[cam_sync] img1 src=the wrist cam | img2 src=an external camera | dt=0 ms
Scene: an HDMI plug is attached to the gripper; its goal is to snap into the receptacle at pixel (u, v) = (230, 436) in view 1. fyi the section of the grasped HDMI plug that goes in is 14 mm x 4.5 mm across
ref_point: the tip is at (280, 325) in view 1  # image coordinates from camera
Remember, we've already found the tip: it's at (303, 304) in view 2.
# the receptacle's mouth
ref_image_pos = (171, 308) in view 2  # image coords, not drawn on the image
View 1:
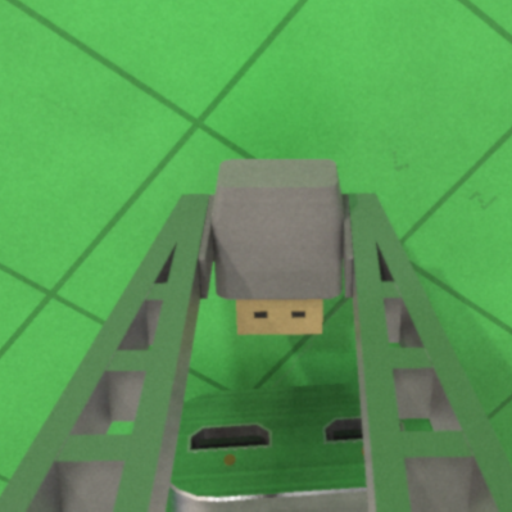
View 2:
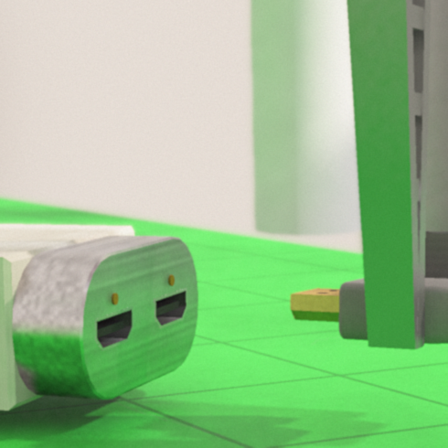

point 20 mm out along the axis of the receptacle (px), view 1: (225, 352)
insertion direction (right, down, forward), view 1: [-0.01, 0.92, 0.40]
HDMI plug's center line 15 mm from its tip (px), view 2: (392, 308)
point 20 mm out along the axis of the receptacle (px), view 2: (277, 313)
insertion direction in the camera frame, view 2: [-0.87, 0.00, 0.49]
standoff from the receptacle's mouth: 27.9 mm
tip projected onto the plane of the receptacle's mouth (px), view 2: (150, 298)
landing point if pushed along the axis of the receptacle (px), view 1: (282, 448)
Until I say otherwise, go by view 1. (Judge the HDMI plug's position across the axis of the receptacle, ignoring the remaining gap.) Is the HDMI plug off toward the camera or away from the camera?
toward the camera
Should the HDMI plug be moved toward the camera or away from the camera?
away from the camera
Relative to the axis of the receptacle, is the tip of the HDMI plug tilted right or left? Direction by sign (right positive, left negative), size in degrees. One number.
0.0
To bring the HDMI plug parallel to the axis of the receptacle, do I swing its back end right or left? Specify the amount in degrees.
0.0 degrees
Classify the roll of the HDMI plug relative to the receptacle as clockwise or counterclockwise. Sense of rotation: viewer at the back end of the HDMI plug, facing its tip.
clockwise
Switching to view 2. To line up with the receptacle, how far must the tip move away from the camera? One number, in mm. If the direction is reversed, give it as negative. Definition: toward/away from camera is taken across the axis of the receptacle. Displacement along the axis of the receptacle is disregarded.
9.8
